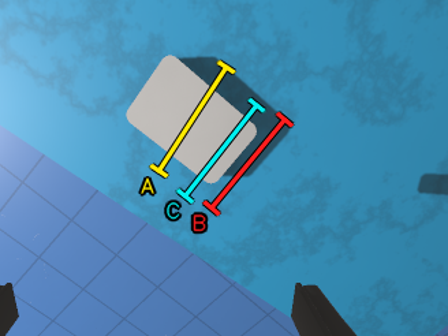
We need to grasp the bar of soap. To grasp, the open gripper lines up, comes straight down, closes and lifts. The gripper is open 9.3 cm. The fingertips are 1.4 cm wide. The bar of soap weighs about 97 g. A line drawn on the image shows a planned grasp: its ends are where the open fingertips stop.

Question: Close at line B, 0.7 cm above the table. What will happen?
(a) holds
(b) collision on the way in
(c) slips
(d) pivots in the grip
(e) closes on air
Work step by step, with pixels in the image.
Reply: Open fingertips: (211, 208) and (284, 119)
Way in: clear.
Between the pads: nothing. They close 0.8 cm to the side of it.
Answer: e
